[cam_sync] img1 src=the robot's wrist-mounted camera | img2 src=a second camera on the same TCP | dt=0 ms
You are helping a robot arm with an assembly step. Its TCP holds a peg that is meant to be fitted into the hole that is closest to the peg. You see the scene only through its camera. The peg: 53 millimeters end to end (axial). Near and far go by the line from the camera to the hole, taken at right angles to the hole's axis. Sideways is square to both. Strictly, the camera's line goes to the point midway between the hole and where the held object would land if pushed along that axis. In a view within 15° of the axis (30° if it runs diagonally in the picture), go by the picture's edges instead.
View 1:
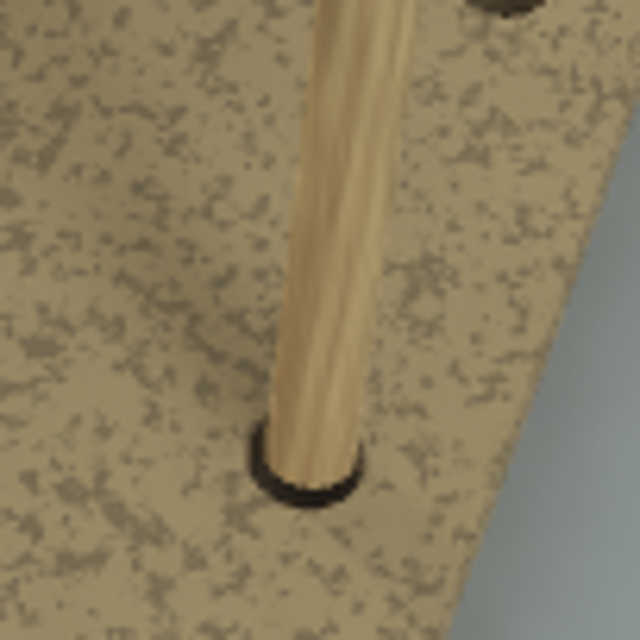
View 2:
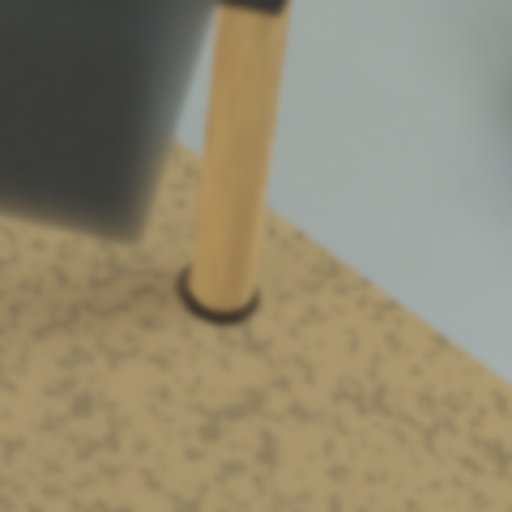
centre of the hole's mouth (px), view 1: [305, 456]
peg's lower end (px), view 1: [310, 453]
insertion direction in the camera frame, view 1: [-0.04, 0.66, 0.75]
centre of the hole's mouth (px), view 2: [218, 290]
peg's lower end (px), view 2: [222, 285]
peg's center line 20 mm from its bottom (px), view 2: [246, 80]
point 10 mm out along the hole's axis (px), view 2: [254, 199]
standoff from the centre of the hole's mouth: 1 mm
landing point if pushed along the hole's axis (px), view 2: [220, 289]
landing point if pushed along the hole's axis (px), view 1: [309, 458]

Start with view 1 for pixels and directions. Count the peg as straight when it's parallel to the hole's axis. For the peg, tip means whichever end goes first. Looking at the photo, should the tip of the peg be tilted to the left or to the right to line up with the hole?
To the left.

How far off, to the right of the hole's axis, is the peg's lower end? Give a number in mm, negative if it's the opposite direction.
0

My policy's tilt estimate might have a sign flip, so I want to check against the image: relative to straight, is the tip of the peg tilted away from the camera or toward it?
The tip is tilted toward the camera.

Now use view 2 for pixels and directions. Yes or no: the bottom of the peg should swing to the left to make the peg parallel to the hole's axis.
yes

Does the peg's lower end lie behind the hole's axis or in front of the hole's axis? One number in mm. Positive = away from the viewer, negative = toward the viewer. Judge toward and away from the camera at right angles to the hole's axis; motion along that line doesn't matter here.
0

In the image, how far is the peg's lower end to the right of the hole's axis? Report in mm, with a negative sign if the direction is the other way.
0
